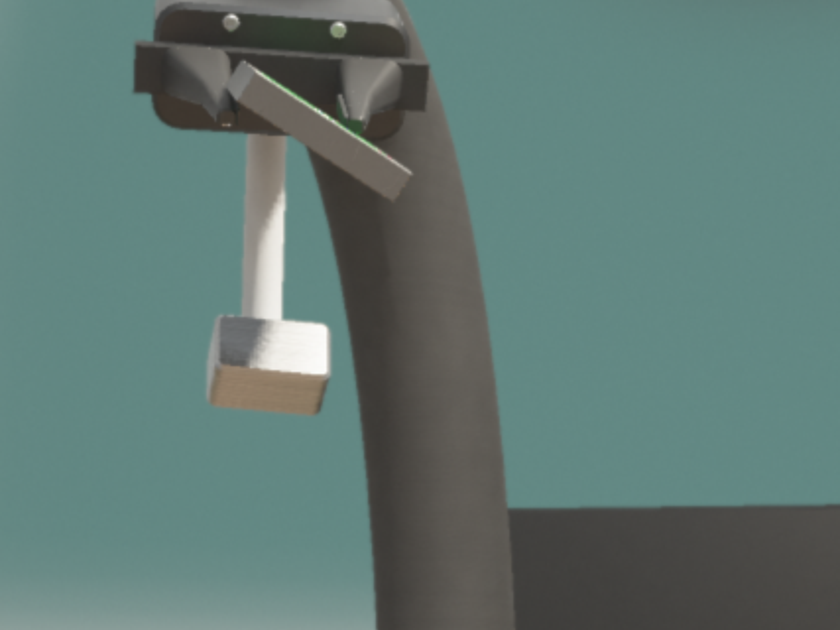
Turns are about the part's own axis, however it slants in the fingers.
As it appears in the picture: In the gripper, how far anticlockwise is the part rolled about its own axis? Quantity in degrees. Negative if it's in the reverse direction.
-30

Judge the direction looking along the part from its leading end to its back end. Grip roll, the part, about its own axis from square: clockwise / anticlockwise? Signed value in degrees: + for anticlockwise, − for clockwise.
-30
